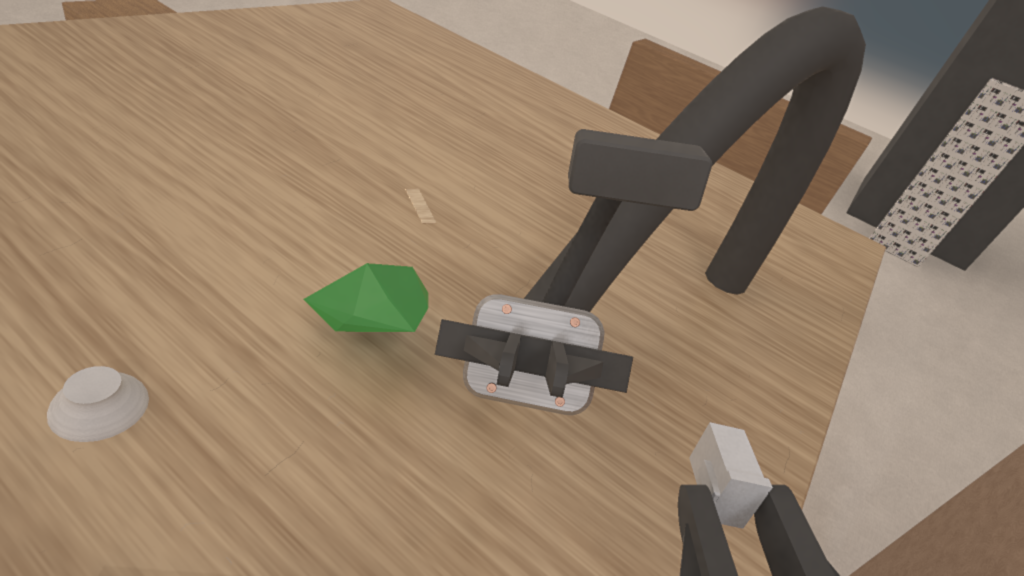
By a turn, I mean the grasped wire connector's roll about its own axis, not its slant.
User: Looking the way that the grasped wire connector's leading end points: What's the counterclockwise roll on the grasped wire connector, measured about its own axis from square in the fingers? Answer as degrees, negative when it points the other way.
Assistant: -17
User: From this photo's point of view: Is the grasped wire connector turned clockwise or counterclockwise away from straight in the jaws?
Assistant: Clockwise
